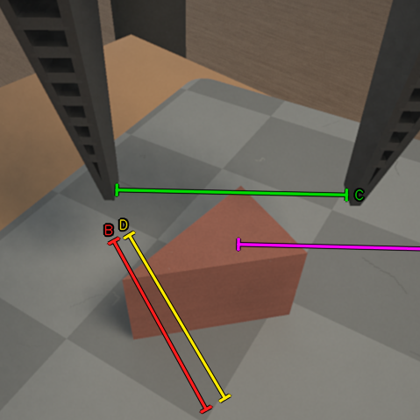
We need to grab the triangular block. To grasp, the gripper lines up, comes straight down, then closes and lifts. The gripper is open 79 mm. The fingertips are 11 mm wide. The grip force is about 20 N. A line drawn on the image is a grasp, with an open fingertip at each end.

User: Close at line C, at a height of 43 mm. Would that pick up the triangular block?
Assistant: No.
